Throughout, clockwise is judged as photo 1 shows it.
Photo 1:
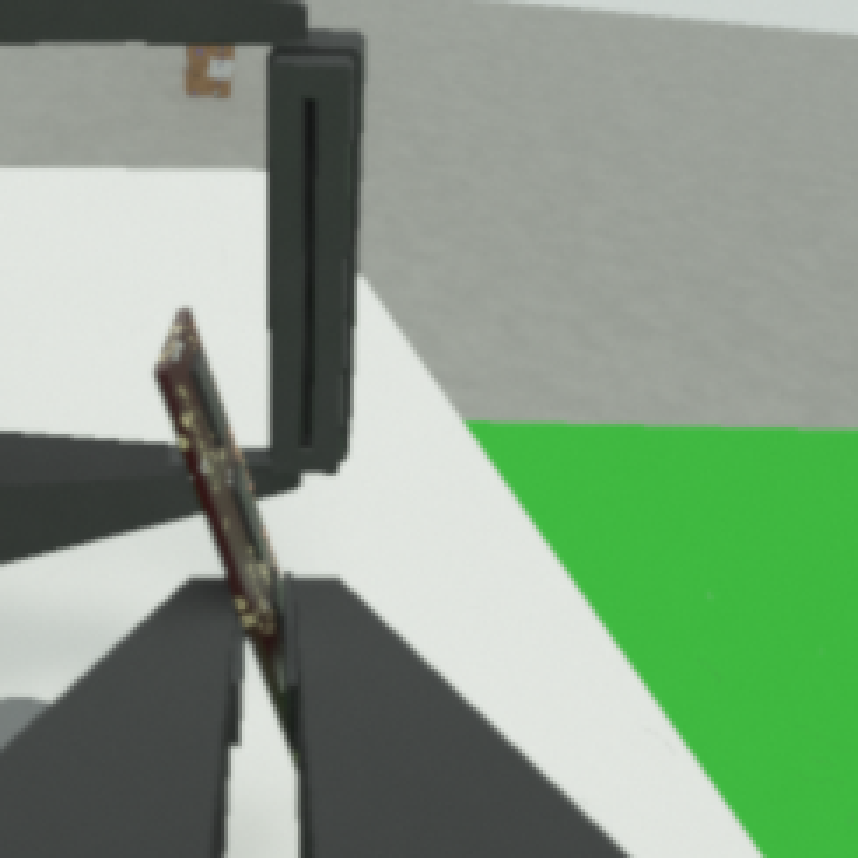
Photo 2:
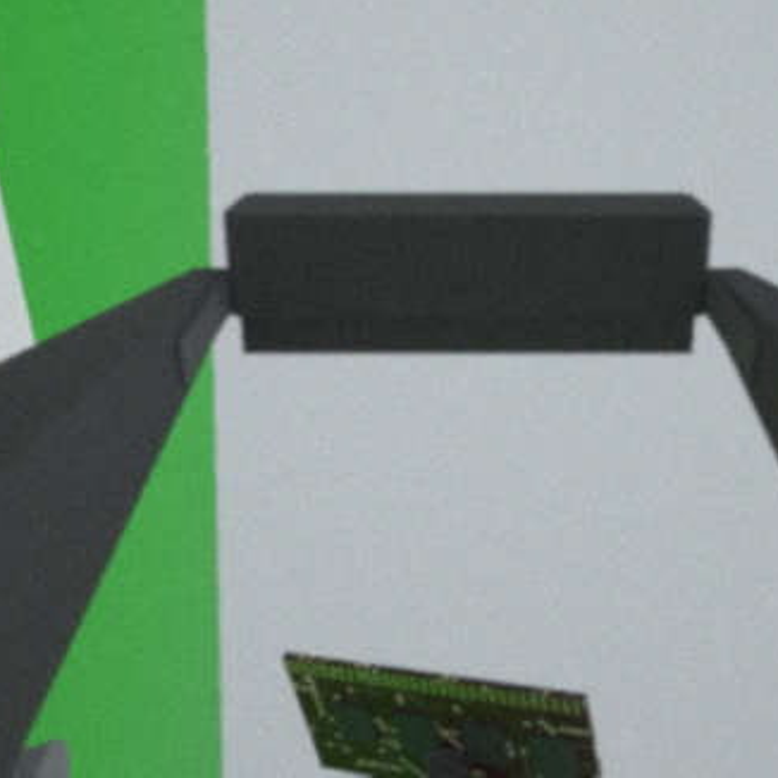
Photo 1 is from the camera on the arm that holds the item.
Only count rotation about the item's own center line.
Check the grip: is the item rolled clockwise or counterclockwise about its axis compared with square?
Counterclockwise
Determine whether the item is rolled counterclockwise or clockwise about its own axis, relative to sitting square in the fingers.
Counterclockwise
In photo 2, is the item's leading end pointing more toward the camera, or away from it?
Toward
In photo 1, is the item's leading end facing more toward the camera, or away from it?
Away
